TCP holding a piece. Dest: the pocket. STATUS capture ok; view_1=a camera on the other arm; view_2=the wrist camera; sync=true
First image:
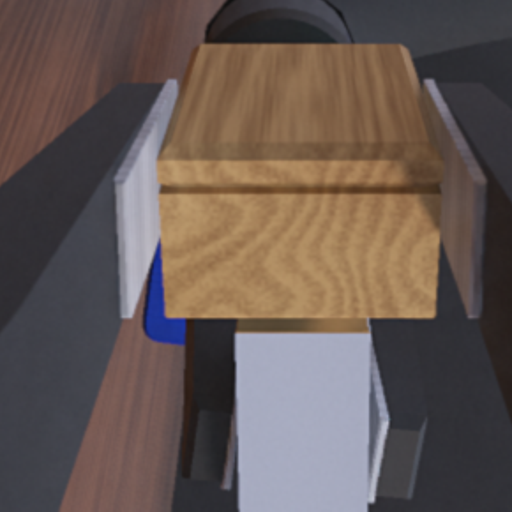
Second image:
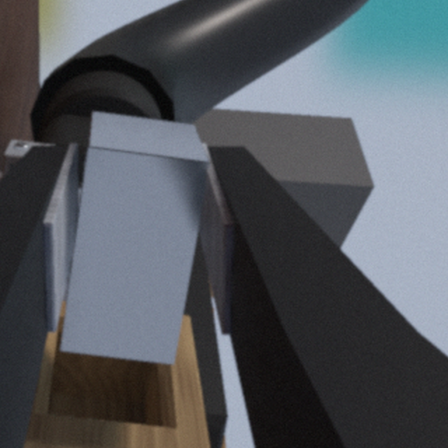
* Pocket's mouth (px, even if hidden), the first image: [300, 238]
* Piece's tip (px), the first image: [302, 292]
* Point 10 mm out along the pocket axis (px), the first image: [300, 296]
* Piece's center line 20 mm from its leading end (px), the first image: [303, 409]
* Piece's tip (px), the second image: [116, 323]
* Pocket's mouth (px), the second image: [107, 366]
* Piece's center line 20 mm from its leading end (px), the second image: [133, 218]
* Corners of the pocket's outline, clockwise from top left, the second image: [58, 323], [157, 335], [164, 417], [48, 404]
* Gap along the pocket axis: 0.0093 m
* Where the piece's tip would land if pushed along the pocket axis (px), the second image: [109, 366]
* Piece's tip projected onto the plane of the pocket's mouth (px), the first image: [302, 238]
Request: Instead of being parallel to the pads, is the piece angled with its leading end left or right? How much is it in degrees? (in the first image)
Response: 9° left
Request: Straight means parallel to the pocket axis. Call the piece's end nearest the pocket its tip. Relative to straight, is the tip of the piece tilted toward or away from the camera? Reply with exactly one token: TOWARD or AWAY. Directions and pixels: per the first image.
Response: AWAY
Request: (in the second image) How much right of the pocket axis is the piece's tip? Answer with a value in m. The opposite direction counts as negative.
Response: 0.0004
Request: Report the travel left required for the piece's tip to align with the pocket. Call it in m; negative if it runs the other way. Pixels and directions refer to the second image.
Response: 0.0004
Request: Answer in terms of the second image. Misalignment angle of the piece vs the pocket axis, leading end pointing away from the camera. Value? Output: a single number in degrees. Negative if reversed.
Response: -5
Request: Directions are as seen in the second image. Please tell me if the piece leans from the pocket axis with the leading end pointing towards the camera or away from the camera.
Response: Towards
